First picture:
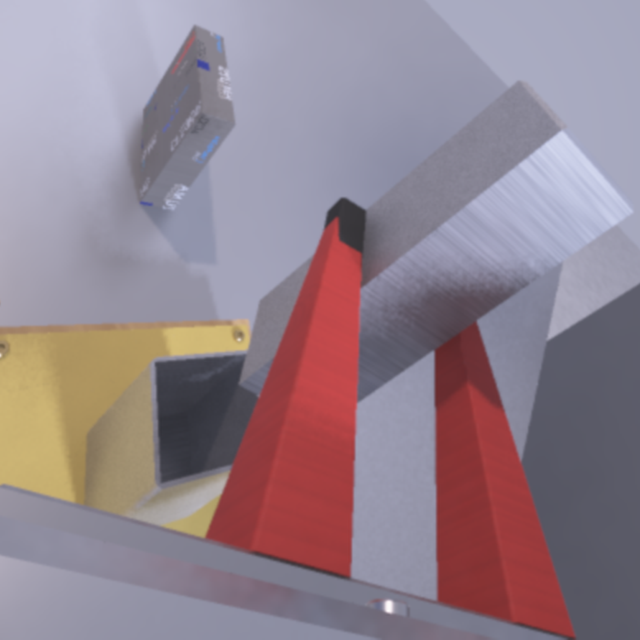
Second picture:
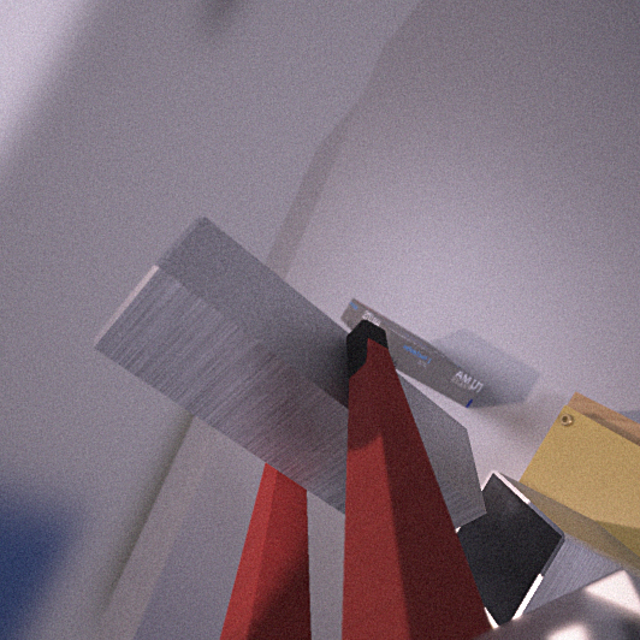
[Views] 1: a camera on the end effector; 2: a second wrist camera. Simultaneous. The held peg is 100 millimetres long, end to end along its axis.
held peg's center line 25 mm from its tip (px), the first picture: (347,315)
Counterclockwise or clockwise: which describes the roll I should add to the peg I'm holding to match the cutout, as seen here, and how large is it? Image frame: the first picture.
Counterclockwise, 27°.
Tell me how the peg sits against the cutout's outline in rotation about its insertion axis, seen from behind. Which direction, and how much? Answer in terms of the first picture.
Clockwise, 27 degrees
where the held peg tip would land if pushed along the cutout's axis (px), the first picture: (235,406)
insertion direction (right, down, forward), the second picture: [0.82, 0.49, 0.31]
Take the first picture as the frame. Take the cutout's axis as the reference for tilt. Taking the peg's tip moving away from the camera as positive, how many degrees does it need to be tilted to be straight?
9°
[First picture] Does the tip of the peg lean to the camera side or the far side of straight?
It leans to the camera side, by 9°.
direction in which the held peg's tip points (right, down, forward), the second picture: [0.74, 0.62, 0.27]
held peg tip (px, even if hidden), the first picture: (286,362)
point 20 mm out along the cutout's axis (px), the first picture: (245,379)
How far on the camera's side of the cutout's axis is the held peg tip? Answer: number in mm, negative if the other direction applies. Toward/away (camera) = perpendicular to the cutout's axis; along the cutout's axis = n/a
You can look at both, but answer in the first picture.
-7
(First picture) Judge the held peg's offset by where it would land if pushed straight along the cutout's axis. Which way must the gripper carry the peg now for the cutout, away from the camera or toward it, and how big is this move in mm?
Toward the camera, 7 mm.
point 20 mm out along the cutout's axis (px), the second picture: (449,523)
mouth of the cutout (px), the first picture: (212,409)
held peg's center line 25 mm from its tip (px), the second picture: (378,445)
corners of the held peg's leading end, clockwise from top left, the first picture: (259,307), (323,345), (316,423), (240,384)
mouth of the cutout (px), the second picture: (497,544)
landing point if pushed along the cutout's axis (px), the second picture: (511,523)
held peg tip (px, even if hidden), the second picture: (440,491)
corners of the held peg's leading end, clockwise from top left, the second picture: (405,473), (467,436), (484,513), (411,551)
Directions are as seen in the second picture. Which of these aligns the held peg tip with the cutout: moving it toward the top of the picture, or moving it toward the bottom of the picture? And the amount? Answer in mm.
down, 7 mm
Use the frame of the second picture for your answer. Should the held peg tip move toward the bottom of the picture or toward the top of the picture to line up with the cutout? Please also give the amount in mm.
down, 7 mm
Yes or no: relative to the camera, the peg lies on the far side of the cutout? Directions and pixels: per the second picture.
No
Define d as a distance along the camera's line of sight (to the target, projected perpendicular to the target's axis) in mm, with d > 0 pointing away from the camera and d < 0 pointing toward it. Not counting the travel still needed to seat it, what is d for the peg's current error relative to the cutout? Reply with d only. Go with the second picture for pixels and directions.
-3
